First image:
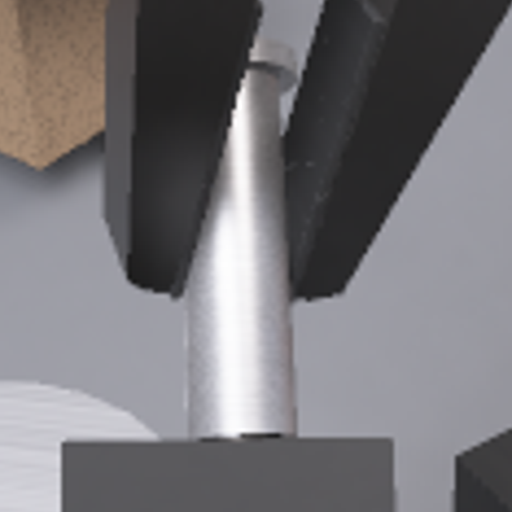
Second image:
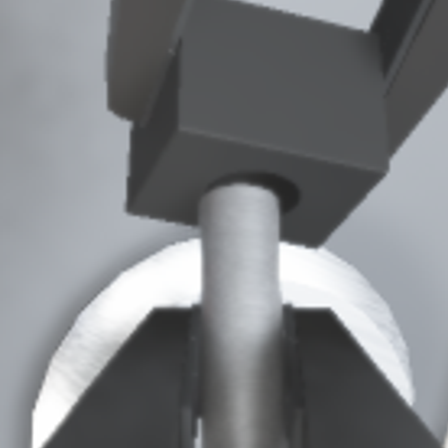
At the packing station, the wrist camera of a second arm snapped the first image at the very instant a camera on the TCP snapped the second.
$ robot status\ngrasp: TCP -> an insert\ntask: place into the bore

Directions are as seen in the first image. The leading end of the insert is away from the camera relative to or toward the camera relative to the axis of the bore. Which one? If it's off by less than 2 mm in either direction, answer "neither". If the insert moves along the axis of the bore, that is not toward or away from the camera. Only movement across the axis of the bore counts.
neither
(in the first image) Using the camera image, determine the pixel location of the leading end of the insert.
(243, 440)
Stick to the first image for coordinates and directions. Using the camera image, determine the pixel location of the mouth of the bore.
(227, 449)
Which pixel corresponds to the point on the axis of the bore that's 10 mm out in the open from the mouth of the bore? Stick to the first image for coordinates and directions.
(226, 316)
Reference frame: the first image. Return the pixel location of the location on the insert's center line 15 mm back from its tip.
(234, 245)
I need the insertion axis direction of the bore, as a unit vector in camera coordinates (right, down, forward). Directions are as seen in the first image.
[0.01, 0.98, -0.21]
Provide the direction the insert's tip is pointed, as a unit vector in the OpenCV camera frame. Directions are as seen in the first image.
[0.04, 0.97, -0.25]
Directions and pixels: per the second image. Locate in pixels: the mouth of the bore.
(252, 196)
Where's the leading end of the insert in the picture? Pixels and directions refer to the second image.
(238, 203)
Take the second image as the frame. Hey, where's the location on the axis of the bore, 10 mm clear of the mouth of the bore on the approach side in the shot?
(252, 283)
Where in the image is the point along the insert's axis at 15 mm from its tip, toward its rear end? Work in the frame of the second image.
(241, 341)
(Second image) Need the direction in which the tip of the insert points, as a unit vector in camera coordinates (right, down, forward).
[-0.01, -0.83, 0.56]
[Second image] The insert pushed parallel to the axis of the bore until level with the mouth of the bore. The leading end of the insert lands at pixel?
(239, 198)
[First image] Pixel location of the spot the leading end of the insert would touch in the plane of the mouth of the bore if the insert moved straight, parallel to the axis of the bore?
(243, 450)
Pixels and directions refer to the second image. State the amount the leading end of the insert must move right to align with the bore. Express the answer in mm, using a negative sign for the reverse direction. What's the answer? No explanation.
1.4
